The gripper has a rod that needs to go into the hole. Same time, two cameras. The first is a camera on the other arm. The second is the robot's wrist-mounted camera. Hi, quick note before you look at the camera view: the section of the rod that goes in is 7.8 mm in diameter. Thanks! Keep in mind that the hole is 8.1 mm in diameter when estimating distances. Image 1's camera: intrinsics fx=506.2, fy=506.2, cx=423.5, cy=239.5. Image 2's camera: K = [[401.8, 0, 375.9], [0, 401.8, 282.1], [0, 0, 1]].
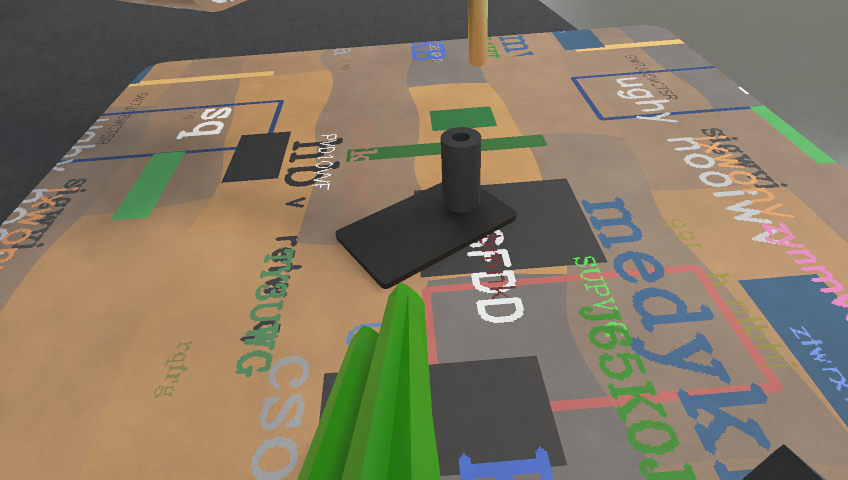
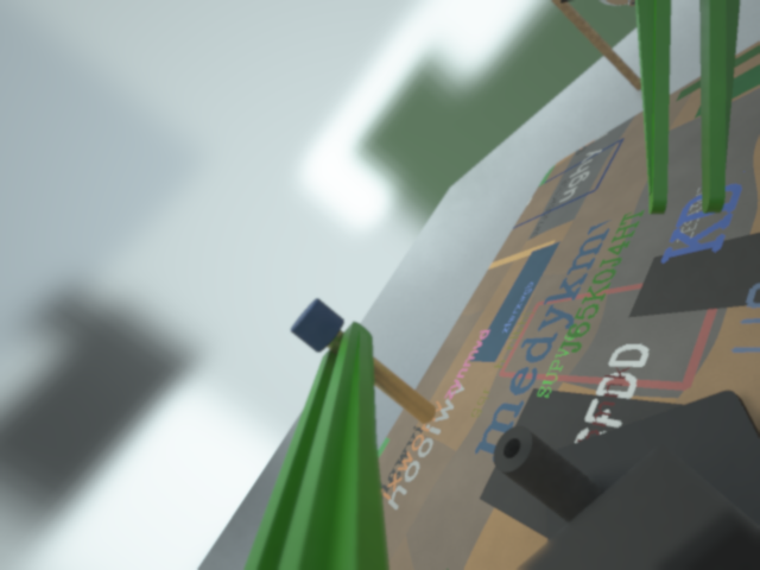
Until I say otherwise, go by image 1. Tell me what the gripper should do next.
Shift the rod 7 mm left and 8 mm to the near side. Then slide it straight in.
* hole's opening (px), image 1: (460, 136)
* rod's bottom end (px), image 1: (477, 63)
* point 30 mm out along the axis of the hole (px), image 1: (460, 71)
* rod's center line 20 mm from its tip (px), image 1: (477, 14)
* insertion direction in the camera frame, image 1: [0.05, 0.76, 0.65]
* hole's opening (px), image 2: (511, 448)
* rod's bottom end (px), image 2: (430, 416)
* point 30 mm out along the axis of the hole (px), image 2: (450, 400)
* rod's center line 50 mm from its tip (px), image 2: (324, 331)
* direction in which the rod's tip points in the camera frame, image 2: [0.75, 0.64, 0.17]
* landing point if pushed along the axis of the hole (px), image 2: (489, 461)
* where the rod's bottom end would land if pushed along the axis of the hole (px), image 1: (477, 127)
